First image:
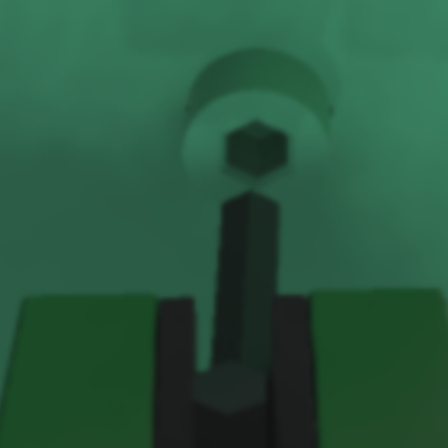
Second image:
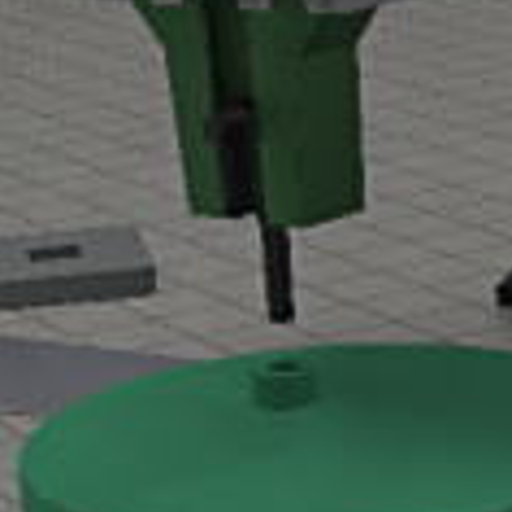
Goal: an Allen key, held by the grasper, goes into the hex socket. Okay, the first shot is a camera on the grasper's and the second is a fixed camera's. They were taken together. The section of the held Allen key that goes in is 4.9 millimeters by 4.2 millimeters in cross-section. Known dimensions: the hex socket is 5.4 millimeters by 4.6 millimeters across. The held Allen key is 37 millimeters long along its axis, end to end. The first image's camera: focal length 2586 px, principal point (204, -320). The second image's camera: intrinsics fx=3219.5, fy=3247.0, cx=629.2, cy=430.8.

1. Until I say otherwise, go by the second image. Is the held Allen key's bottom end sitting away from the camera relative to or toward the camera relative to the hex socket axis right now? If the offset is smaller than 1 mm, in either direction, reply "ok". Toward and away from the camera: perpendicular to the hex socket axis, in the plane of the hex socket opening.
ok
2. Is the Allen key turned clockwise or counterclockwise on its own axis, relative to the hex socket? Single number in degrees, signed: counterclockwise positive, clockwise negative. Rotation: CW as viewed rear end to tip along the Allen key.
0
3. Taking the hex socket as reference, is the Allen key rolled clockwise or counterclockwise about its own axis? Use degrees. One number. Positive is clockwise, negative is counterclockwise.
0
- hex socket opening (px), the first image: (256, 153)
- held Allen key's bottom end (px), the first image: (251, 214)
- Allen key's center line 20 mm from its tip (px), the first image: (241, 393)
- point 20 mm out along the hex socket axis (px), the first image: (249, 318)
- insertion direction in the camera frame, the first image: [0.04, -0.40, 0.92]
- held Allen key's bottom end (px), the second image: (281, 321)
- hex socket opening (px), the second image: (283, 366)
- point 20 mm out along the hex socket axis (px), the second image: (275, 250)
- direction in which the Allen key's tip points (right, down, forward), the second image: [0.04, 0.95, 0.31]
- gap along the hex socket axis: 8 mm
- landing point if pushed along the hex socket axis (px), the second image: (284, 367)
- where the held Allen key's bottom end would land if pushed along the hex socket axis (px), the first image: (254, 153)
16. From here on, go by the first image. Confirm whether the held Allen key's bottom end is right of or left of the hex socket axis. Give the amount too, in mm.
0 mm
